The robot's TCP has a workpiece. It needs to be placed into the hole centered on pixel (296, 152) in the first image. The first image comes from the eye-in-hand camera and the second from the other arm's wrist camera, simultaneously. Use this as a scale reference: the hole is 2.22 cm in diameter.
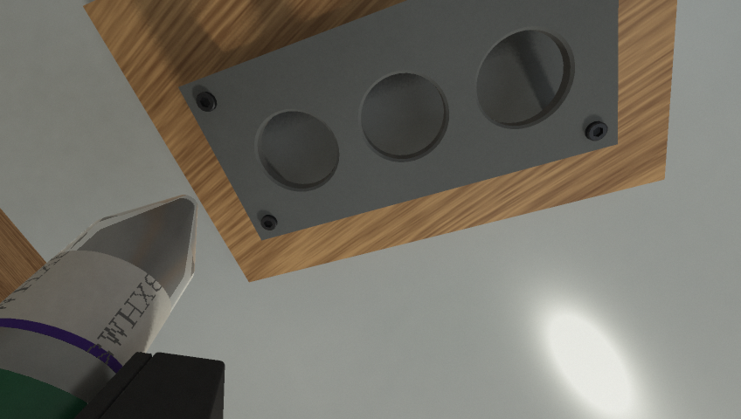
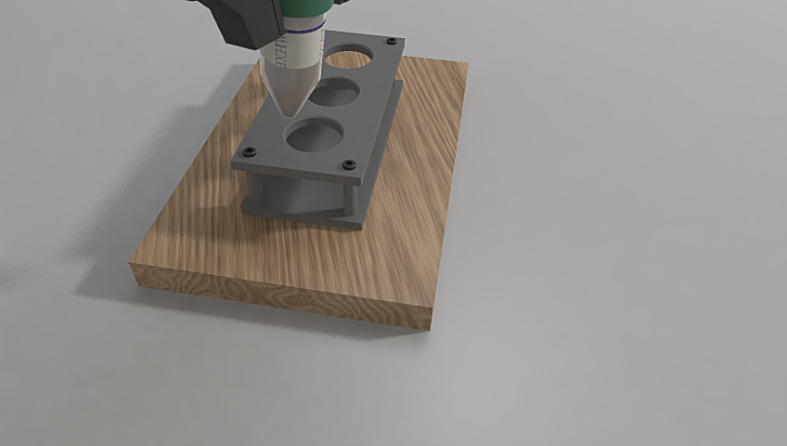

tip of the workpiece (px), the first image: (187, 203)
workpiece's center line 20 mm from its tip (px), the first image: (131, 268)
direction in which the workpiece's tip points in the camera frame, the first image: [0.05, -0.58, 0.81]
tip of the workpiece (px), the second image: (288, 114)
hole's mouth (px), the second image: (313, 133)
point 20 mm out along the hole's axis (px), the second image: (309, 88)
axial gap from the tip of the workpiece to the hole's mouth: 22.3 mm
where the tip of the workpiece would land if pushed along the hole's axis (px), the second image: (294, 166)
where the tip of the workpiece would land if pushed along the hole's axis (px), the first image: (228, 168)
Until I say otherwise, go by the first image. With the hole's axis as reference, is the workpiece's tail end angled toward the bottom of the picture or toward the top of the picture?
down
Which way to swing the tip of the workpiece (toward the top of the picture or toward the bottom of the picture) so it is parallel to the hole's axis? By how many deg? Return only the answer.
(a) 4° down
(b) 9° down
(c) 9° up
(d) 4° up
b
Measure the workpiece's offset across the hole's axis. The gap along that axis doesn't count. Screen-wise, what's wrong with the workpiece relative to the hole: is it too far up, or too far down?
It's too far down on the screen.
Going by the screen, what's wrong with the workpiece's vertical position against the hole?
It's low
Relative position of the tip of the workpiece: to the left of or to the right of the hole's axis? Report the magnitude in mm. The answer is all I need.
20.2 mm left
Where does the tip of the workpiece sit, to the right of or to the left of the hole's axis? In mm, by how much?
20.2 mm left
